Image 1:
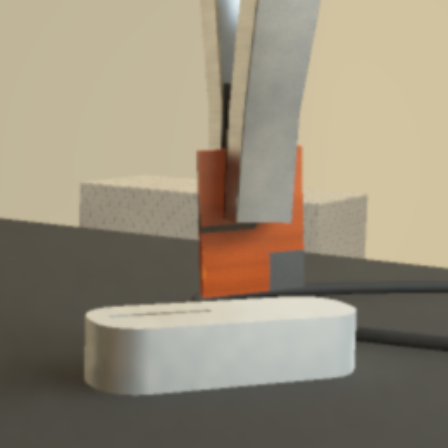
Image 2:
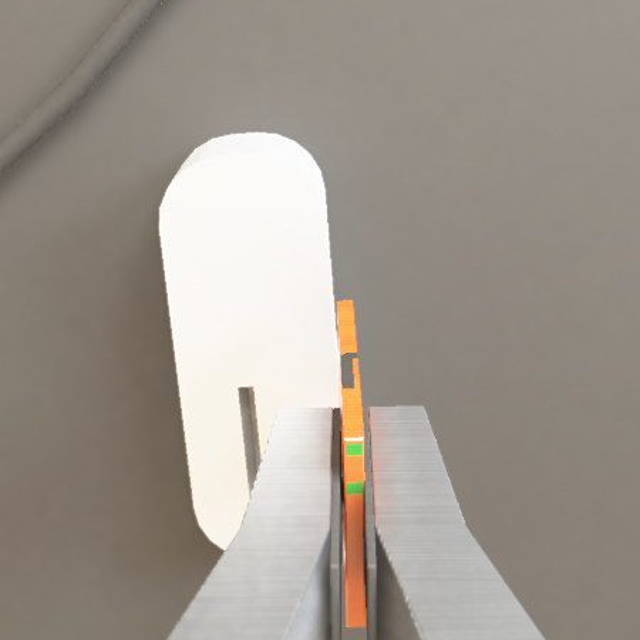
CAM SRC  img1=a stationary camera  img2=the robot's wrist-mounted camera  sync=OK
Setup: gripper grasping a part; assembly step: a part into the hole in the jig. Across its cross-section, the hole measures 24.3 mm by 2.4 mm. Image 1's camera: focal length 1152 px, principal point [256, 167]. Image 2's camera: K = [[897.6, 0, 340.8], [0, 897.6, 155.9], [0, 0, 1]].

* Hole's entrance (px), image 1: [160, 313]
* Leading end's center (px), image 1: [253, 292]
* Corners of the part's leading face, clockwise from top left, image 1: [200, 296], [300, 286], [304, 287], [203, 298]
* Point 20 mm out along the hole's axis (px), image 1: [163, 226]
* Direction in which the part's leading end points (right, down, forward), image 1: [0.02, 0.99, 0.11]
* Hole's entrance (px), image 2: [253, 459]
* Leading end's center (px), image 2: [345, 378]
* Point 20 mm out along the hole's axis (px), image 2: [242, 545]
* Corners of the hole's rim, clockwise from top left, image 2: [237, 387], [253, 386], [268, 529], [252, 530]
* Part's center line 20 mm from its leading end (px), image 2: [350, 466]
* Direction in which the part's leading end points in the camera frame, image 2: [-0.03, -0.29, 0.96]
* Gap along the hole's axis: 7 mm
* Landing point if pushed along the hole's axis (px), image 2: [344, 356]
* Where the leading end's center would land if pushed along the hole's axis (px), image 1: [251, 323]
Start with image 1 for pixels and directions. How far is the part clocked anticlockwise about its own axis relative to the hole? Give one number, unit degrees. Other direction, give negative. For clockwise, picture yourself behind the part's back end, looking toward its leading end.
-3.3
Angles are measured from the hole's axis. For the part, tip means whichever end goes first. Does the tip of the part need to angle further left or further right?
Further left
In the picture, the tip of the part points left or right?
right
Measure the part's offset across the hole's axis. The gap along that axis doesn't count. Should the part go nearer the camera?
No
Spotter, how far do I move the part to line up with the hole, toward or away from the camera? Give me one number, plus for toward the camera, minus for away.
-7 mm
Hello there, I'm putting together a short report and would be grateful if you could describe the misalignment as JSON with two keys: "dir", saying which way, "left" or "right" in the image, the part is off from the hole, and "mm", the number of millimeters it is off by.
{"dir": "right", "mm": 20}
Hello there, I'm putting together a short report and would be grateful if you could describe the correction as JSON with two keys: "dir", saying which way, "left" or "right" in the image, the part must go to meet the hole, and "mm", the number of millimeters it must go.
{"dir": "left", "mm": 20}
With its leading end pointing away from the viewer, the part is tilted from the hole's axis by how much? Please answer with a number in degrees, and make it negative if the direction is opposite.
+1.4
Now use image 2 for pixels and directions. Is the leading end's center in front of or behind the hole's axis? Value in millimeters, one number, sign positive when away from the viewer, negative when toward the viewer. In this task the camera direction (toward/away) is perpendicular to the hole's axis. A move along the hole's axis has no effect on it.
-18
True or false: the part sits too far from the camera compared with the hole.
False
